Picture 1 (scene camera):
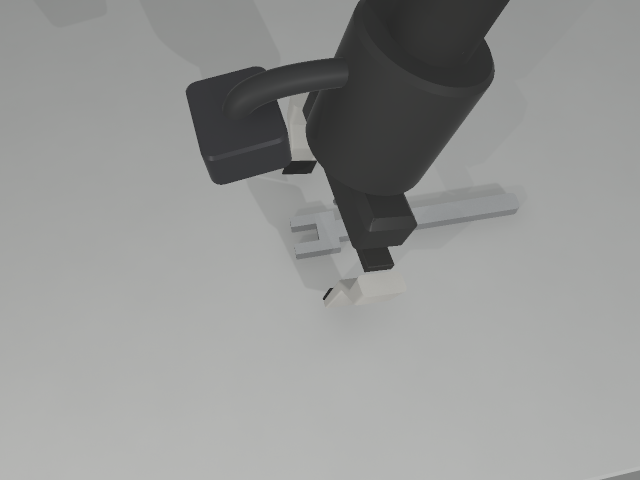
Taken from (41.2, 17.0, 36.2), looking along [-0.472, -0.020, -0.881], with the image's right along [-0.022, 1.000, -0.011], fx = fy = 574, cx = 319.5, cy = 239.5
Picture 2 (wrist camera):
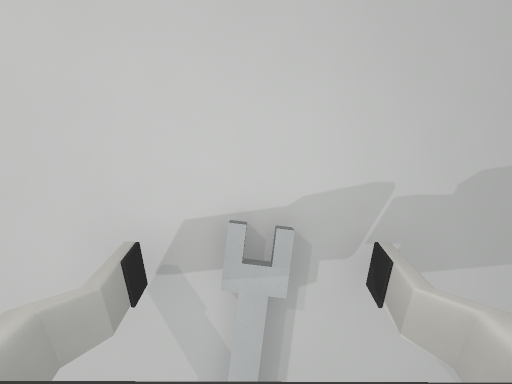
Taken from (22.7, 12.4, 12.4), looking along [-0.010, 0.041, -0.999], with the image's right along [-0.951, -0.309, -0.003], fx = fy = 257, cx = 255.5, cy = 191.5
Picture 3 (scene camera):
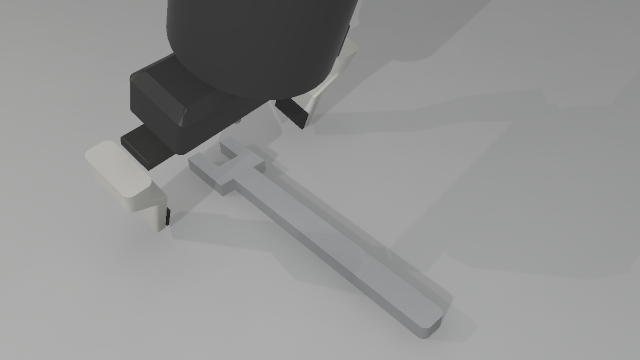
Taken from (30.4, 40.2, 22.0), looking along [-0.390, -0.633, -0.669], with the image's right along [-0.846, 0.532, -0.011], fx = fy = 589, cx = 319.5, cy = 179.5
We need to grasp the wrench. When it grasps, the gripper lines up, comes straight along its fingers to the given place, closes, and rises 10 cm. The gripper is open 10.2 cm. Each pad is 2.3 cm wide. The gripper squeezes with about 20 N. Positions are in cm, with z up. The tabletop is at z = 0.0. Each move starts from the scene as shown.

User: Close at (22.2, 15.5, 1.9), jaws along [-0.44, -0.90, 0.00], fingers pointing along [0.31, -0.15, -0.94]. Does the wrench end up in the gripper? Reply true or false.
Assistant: false

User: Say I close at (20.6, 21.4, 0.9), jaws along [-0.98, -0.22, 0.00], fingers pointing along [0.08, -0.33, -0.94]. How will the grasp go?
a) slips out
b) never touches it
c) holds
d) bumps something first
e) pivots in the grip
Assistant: c

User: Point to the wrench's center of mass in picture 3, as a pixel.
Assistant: (295, 218)
